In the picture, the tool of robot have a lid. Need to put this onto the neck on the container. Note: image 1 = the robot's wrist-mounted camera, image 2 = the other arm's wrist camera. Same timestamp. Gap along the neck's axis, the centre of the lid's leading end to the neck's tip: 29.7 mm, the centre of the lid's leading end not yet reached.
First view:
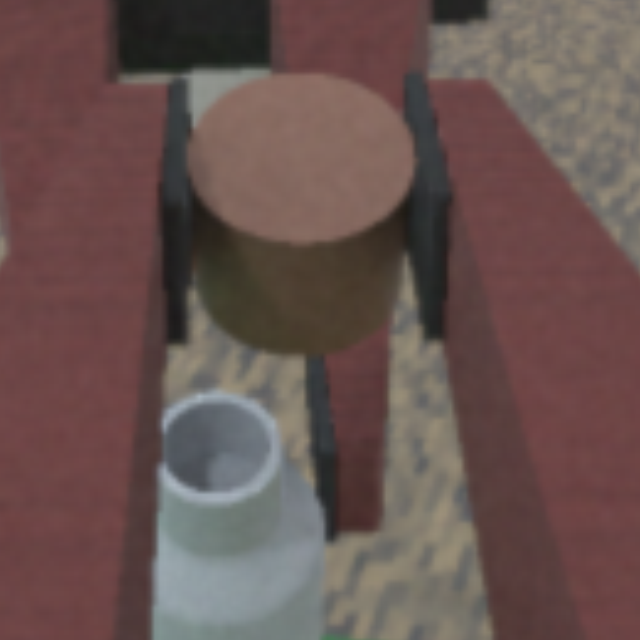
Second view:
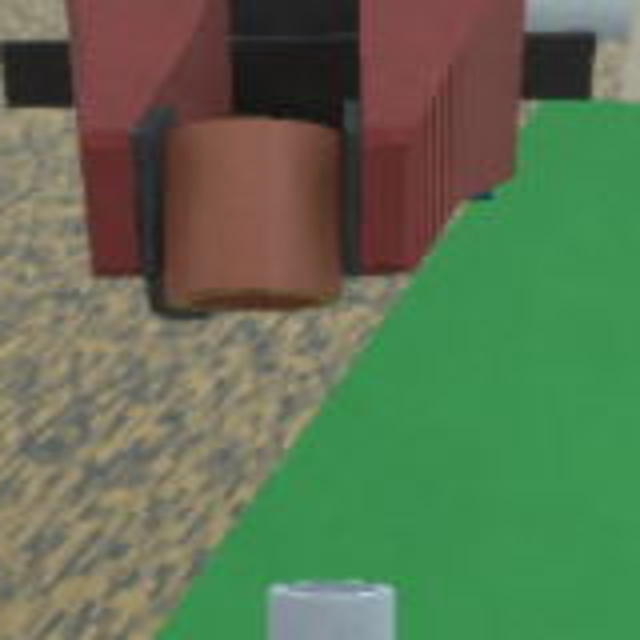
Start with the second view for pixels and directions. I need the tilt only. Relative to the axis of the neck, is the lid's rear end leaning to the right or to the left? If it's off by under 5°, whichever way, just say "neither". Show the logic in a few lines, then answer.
Leading end at [254, 303]
10 mm back along its center line: [253, 202]
If it were straight, that would be at [254, 201]
The difference has a component of 0.3 px to the left
At about 9.67 px/mm, that's 0.3 / 9.67 = 0.0 mm
Its rear end leans asin(0.0 / 10) = 0° that way
=> neither
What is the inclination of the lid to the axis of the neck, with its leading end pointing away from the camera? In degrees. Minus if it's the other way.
-1
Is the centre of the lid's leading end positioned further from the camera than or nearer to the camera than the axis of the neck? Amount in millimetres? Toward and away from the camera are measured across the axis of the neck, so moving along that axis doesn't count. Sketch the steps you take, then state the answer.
The second view: leading end at [254, 303], neck at [330, 588]
The first view: leading end at [298, 273], neck at [215, 445]
Let g be the gap along the axis, d the offset away from the second view's camera, and s the offset to the right in the second view
s ≈ -8.2 mm
In the second view it looks 29.7 mm out along the axis: 0.99 g + 0.11 d = 29.7
In the first view it looks 14.8 mm out along the axis: 0.54 g - 0.84 d = 14.8
Solving: g = 29.8 mm, d = 1.6 mm
=> Further, 1.6 mm
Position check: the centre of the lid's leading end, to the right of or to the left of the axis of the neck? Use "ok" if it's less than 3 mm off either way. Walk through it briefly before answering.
Leading end at [254, 303], neck at [330, 588]
Gap along the axis ≈ 29.7 mm
Pushed straight on, it lands at [256, 586]
Its miss has a component of 74.8 px to the left
Scale that way ≈ 9.17 px/mm
Offset = 74.8 / 9.17 = 8.2 mm
=> Left
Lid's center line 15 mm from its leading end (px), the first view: [300, 161]
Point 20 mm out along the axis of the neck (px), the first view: [209, 328]
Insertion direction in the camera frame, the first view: [0.01, 0.67, 0.74]
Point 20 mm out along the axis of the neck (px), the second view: [332, 398]
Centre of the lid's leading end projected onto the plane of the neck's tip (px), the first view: [295, 455]
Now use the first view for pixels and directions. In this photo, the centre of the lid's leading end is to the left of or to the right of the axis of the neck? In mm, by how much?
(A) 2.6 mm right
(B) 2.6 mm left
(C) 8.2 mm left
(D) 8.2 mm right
D
